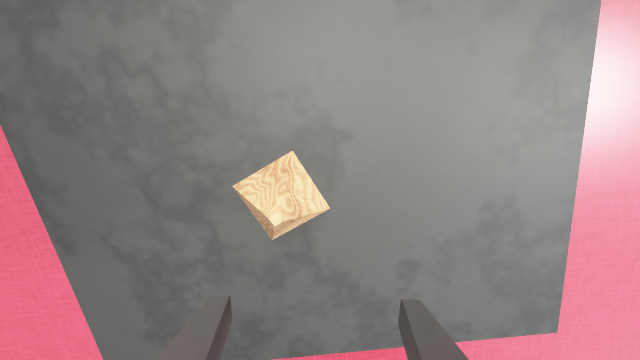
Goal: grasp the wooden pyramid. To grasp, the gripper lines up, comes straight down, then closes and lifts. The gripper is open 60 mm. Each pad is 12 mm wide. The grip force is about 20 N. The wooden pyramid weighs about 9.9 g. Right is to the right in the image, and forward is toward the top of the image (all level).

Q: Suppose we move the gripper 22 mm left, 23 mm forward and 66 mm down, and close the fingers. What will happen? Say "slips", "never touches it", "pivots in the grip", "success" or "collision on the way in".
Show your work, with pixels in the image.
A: Open fingertips: (214, 181) and (332, 183)
Their height above the table: 14 mm
Way in: clear.
The fingers overlap it by 8 mm from their tips.
They meet a corner or a slope.
That's too steep for friction to hold.
Answer: slips
